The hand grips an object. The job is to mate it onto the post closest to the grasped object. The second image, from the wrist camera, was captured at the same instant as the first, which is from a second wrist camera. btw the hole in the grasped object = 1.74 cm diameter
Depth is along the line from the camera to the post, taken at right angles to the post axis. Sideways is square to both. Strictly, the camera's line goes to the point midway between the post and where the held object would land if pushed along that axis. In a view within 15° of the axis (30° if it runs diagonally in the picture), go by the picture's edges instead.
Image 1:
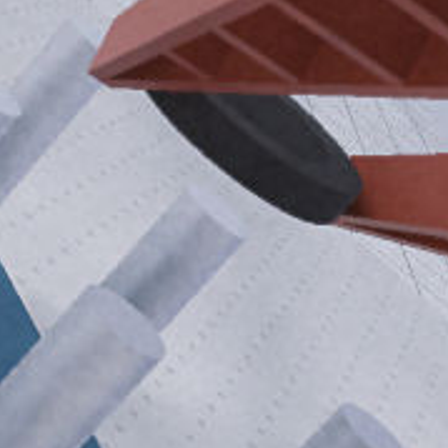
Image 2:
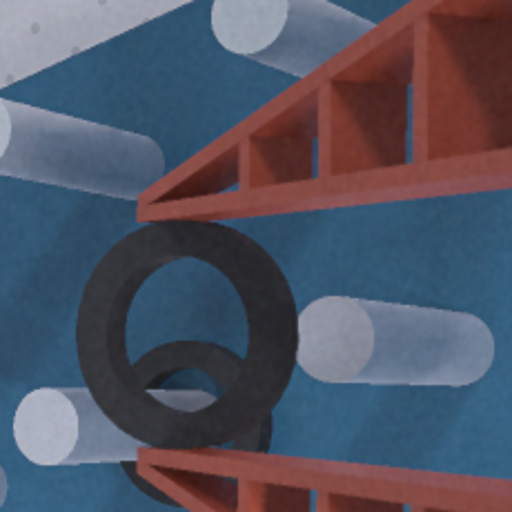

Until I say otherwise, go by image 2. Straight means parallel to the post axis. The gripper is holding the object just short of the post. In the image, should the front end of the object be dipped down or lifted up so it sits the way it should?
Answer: down
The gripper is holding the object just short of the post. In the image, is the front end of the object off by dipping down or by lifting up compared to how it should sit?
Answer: up
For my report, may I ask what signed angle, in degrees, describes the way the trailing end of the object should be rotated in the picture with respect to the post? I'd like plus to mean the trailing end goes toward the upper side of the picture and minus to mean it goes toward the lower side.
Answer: +2°
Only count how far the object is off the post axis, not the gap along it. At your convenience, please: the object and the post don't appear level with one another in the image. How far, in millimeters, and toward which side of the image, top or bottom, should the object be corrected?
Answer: Toward the top, 0.7 mm
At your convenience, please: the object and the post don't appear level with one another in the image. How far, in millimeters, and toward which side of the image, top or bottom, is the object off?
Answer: Toward the bottom, 0.7 mm
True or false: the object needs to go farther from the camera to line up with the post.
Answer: False
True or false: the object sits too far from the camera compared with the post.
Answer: True
